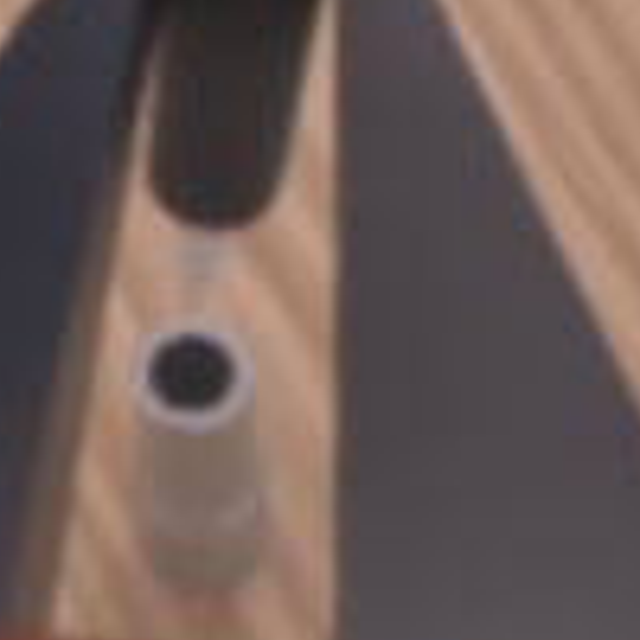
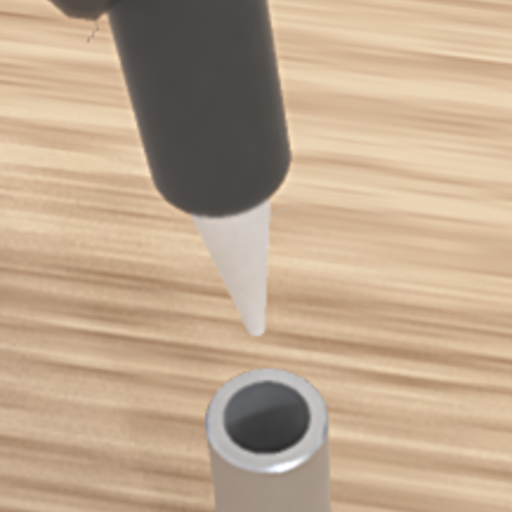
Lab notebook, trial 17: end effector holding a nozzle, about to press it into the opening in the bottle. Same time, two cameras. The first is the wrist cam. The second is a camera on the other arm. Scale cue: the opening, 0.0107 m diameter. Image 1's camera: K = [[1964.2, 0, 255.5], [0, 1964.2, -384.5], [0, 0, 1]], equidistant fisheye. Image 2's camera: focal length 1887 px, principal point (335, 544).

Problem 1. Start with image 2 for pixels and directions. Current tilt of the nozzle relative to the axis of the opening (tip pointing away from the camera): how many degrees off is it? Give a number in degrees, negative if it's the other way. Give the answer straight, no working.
4
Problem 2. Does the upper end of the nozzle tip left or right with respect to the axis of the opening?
Left
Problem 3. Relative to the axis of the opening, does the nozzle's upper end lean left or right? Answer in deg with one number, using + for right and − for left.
-4
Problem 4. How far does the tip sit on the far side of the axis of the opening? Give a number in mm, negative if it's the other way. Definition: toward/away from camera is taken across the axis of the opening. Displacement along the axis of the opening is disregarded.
-0.5
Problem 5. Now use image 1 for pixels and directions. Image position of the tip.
(191, 305)
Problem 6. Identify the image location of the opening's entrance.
(191, 373)
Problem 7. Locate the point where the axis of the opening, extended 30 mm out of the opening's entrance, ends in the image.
(182, 261)
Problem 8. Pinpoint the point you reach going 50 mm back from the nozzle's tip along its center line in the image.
(230, 70)
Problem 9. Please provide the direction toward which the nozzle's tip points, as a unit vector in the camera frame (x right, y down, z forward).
[-0.10, 0.71, 0.70]
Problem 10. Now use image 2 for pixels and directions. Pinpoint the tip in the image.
(256, 328)
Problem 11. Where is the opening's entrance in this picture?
(266, 417)
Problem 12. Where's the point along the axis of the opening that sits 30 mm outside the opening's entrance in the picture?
(255, 264)
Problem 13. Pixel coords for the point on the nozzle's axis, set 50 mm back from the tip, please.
(192, 30)
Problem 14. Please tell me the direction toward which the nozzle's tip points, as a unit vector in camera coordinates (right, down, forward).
[0.07, 0.42, 0.91]
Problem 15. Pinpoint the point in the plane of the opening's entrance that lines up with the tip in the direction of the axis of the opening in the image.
(263, 421)
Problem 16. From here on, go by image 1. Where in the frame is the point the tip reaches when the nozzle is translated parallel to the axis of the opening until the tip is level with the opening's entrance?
(196, 373)
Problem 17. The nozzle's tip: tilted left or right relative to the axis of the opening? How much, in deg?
Left, 6°
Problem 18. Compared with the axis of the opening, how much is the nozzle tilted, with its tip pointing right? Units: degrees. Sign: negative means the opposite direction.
-6
